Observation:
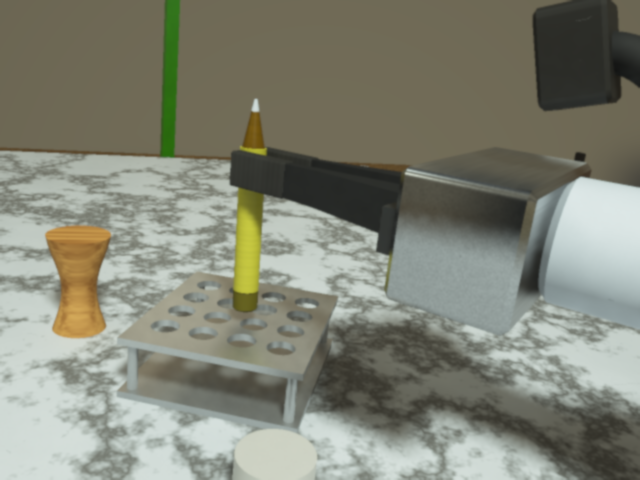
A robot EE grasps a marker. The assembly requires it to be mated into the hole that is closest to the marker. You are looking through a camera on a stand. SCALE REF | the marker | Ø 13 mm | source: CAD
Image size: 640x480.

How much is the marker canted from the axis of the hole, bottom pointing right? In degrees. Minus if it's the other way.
+1.3
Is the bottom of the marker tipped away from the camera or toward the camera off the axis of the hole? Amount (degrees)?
Toward, 3.5 deg
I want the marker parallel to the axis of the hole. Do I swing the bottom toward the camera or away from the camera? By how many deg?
Away, 3.5 deg
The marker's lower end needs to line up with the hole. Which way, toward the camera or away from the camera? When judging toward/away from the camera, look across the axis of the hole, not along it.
Toward
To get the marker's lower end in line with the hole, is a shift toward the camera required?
Yes
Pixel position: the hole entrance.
[253, 324]
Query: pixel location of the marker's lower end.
[244, 308]
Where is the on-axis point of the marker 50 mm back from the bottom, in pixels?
[249, 214]
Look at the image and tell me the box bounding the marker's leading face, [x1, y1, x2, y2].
[234, 304, 255, 312]
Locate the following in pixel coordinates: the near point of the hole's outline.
[253, 330]
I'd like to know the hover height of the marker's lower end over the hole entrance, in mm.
6.8 mm
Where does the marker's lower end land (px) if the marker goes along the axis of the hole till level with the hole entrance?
[243, 320]
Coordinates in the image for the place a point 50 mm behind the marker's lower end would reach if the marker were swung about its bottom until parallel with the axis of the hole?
[252, 216]
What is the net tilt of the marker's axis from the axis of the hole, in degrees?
3.7 deg
